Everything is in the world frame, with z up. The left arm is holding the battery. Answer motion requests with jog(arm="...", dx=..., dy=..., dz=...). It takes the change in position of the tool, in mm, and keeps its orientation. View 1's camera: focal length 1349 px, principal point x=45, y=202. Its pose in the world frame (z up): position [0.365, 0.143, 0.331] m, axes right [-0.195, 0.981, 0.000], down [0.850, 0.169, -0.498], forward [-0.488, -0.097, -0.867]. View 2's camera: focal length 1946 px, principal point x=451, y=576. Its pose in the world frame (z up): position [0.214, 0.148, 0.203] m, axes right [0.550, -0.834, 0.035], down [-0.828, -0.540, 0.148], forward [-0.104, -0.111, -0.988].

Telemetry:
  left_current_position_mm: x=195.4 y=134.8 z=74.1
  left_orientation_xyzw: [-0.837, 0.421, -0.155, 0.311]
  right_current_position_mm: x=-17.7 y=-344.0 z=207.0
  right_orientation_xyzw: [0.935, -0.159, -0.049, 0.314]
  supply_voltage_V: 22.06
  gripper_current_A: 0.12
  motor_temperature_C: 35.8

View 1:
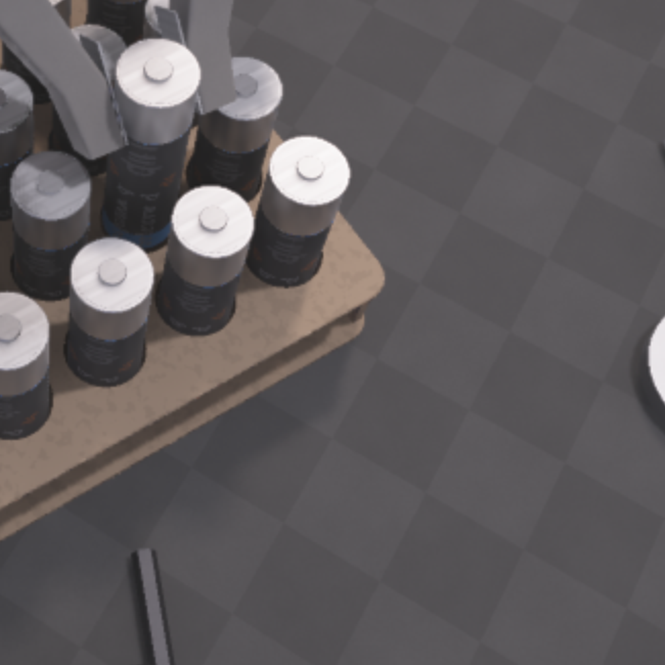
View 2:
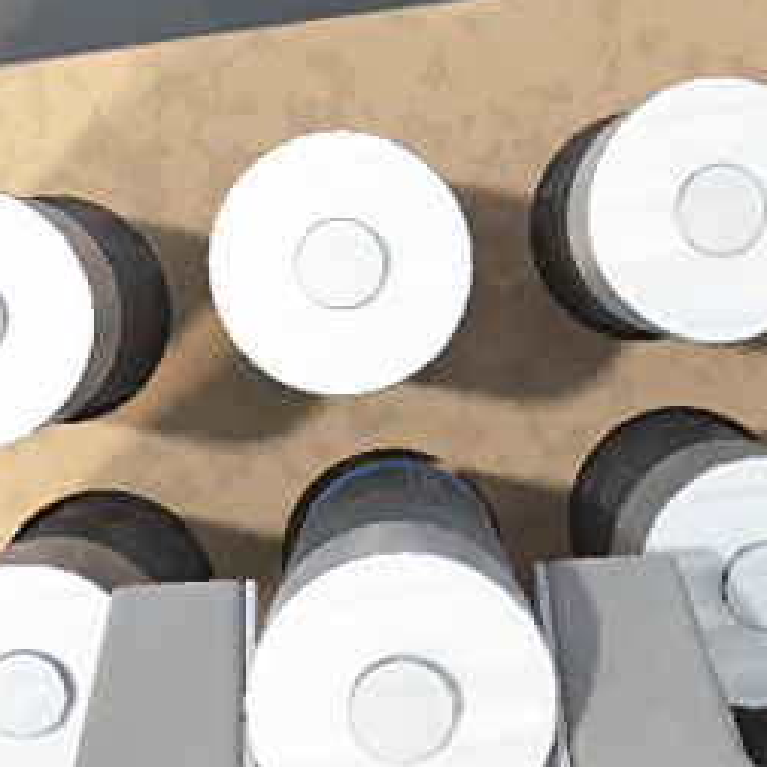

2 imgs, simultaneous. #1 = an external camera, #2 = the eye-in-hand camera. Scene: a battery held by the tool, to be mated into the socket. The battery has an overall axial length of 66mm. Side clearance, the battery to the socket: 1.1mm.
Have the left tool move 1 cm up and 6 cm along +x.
jog(arm="left", dx=60.0, dy=0.0, dz=10.0)
